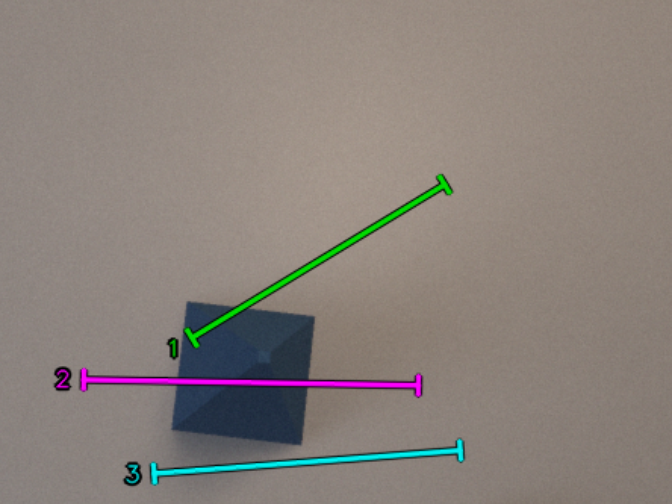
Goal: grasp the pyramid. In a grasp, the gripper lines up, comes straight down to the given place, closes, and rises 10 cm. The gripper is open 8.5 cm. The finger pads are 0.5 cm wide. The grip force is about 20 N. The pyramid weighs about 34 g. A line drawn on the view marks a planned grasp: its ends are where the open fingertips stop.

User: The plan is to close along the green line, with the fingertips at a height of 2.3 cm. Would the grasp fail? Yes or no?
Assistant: Yes
